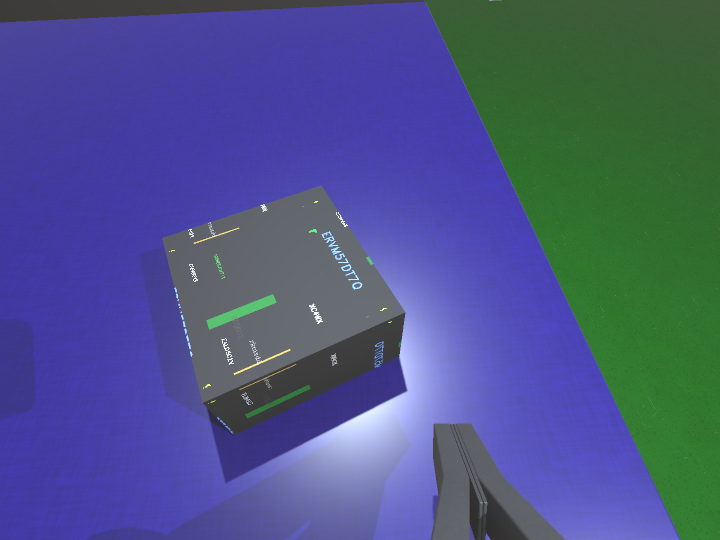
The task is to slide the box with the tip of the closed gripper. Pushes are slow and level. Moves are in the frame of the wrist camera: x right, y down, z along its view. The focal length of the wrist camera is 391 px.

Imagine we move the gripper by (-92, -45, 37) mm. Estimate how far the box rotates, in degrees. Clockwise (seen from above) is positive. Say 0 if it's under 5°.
34

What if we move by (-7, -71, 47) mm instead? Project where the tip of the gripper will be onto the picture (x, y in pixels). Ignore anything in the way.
(414, 249)

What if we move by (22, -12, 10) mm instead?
(503, 398)
